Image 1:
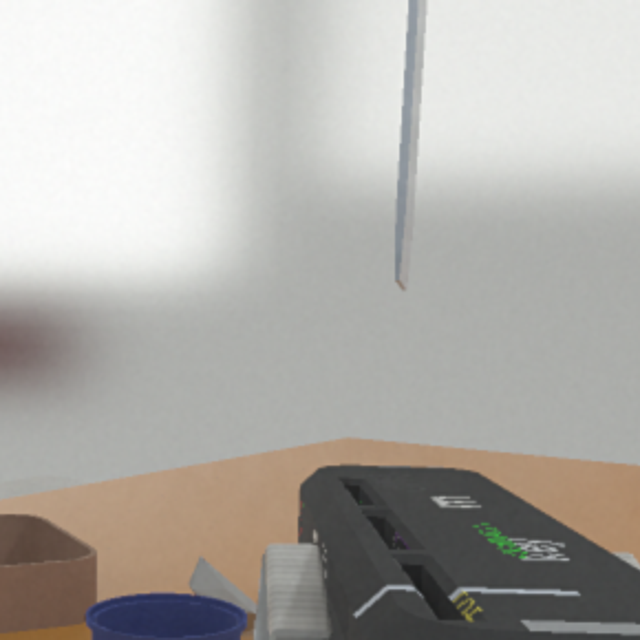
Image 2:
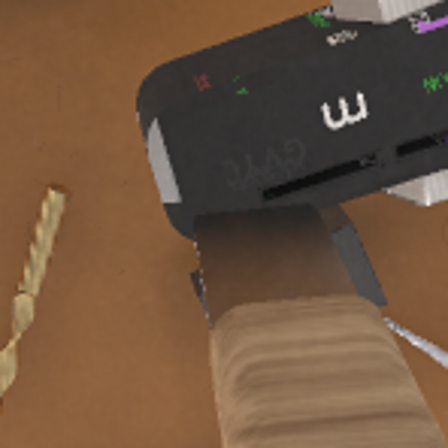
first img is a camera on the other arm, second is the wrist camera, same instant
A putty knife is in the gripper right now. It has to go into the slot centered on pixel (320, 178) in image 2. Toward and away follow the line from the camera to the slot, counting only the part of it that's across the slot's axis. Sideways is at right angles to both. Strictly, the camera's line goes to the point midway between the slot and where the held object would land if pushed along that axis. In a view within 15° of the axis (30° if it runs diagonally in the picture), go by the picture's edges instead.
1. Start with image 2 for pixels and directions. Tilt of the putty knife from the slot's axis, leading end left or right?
Right

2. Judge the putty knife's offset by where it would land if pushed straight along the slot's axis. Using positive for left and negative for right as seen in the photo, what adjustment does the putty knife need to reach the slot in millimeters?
-12.5 mm

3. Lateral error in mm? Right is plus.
-12.5 mm

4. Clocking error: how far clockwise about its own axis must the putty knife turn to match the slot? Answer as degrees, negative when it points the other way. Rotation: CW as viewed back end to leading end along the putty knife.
-12

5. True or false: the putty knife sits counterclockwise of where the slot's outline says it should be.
False.

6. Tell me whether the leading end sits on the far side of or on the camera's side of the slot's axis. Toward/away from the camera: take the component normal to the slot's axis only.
Camera's side

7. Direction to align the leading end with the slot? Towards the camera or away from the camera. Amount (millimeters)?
Away, 9.1 mm

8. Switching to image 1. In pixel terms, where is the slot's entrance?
(361, 491)

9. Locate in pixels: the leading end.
(401, 285)

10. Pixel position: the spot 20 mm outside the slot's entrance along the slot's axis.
(369, 329)

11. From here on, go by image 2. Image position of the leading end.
(252, 210)

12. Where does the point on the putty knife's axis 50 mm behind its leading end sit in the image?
(282, 306)

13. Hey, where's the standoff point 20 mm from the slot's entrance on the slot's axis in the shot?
(340, 206)

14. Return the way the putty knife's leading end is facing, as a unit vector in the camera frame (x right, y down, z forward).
[0.09, -0.42, 0.90]

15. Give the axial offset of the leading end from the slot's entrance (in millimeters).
25.8 mm

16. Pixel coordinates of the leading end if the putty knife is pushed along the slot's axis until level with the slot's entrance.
(234, 174)

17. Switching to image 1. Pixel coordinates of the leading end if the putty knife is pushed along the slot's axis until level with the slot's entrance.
(390, 476)

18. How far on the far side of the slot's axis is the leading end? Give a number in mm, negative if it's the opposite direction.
15.1

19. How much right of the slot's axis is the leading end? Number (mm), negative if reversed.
3.7

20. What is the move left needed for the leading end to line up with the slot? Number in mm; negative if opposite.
3.7
